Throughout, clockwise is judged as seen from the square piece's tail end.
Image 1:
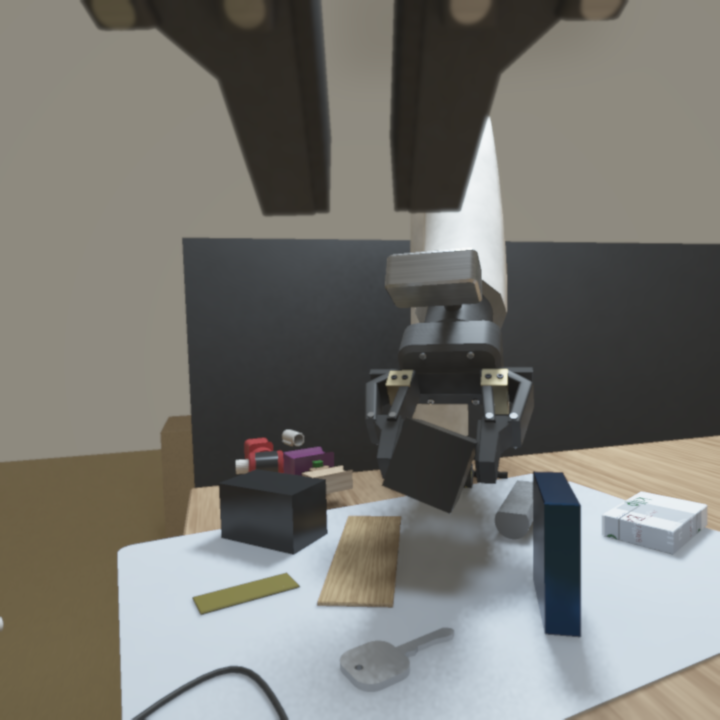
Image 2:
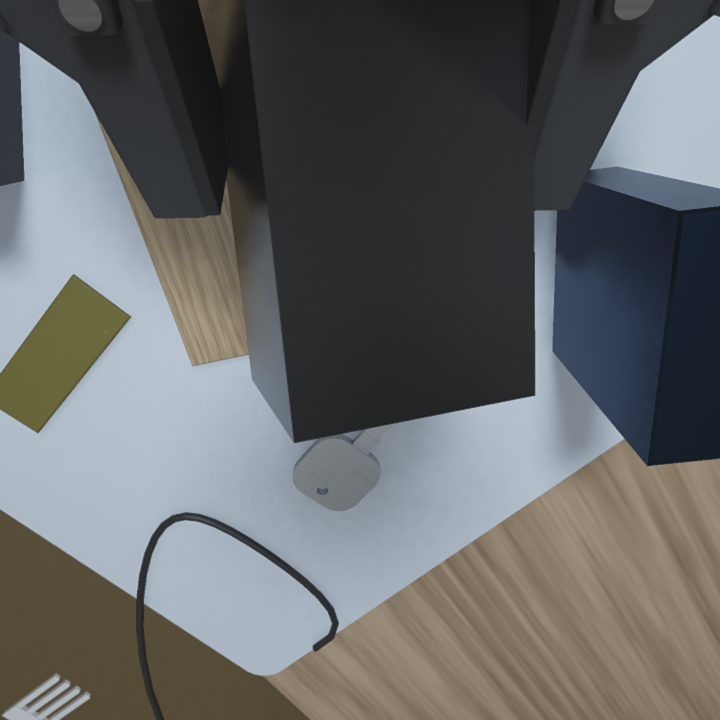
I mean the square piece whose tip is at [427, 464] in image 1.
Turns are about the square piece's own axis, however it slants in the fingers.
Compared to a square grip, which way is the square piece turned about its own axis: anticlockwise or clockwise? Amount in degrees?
19° anticlockwise

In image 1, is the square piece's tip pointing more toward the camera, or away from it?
toward
